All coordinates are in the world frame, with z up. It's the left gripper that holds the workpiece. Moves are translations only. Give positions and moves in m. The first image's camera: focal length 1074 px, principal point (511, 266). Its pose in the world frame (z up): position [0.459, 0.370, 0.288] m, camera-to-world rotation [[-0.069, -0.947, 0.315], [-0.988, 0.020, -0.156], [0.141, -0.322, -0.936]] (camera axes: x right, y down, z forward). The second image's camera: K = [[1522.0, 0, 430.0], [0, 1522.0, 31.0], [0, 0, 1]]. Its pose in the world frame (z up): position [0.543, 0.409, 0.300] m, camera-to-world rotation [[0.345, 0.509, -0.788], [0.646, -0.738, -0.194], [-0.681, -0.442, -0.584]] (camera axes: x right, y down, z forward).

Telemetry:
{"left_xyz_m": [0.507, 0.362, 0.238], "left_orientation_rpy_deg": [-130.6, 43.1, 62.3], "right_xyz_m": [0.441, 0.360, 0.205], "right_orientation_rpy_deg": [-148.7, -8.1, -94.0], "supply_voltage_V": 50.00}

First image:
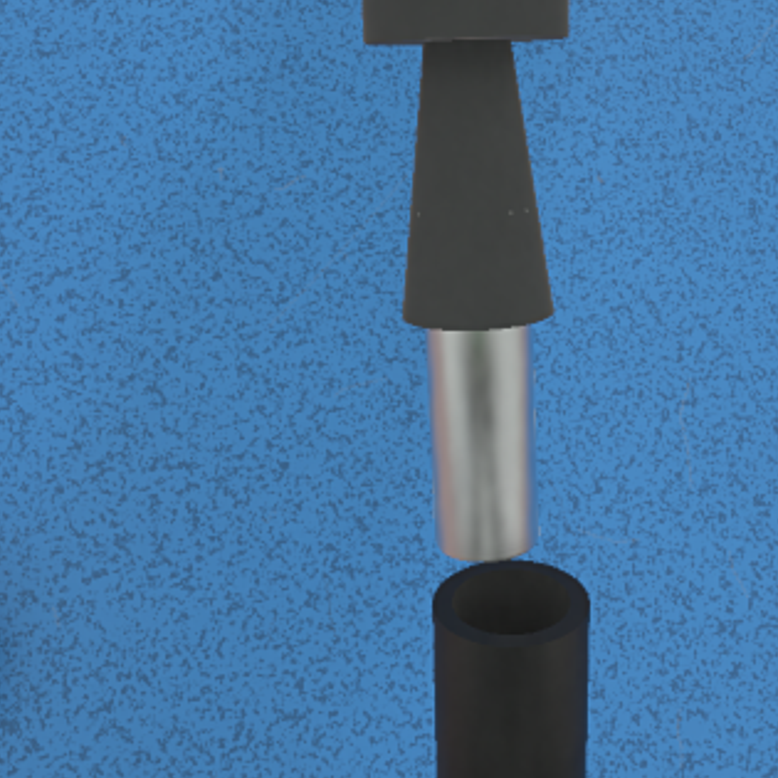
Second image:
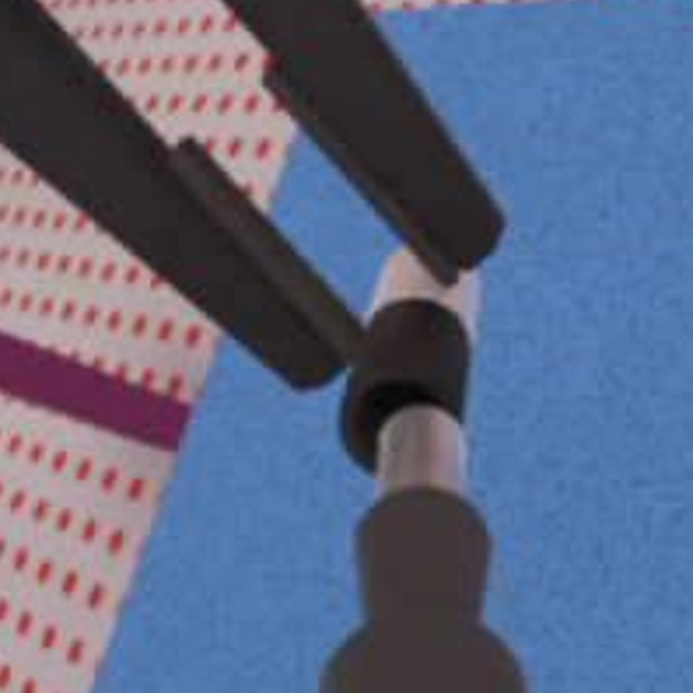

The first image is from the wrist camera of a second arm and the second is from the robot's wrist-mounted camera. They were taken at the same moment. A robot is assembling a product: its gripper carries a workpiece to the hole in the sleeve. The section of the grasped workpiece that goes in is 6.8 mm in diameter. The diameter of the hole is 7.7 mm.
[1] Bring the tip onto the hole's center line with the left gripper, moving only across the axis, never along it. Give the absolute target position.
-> [0.506, 0.361, 0.239]
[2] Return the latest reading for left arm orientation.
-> [-130.6, 43.1, 62.3]
